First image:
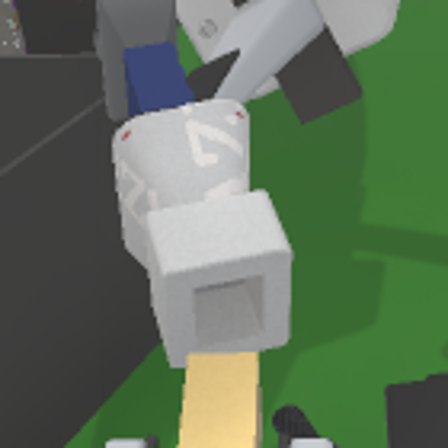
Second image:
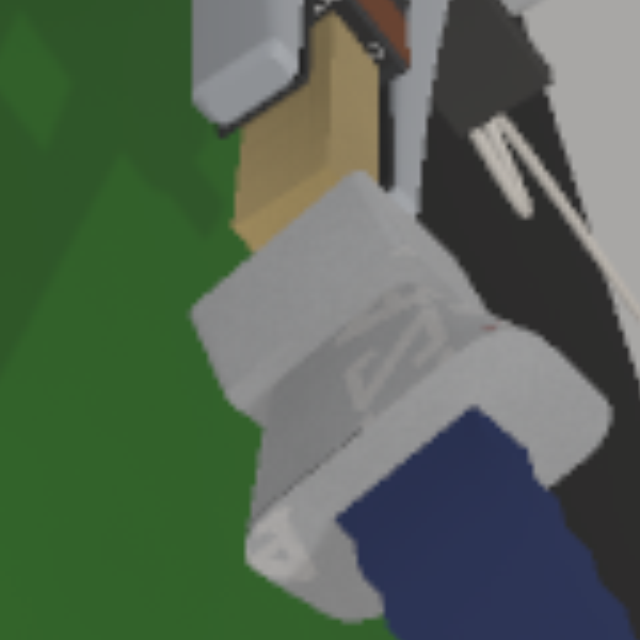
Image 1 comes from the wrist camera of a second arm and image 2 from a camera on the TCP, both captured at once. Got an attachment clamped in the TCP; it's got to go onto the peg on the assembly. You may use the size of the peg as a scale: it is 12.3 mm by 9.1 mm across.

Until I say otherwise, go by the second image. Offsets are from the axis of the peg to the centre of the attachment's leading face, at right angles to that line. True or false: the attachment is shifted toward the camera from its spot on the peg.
True
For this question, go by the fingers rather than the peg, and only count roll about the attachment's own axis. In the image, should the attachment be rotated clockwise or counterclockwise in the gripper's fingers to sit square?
clockwise
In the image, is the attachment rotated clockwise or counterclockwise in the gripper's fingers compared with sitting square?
counterclockwise
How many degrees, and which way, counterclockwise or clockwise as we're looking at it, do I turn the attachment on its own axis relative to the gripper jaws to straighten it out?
25 degrees clockwise
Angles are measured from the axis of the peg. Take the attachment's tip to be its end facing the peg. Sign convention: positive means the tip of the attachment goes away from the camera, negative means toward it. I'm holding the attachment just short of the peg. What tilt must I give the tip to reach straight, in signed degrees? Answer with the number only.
6
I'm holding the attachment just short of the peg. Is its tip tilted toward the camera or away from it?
Toward the camera.
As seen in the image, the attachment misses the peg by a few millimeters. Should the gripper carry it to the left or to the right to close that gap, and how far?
To the left, 2.0 mm
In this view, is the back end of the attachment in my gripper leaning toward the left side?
No
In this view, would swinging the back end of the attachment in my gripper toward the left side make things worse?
No
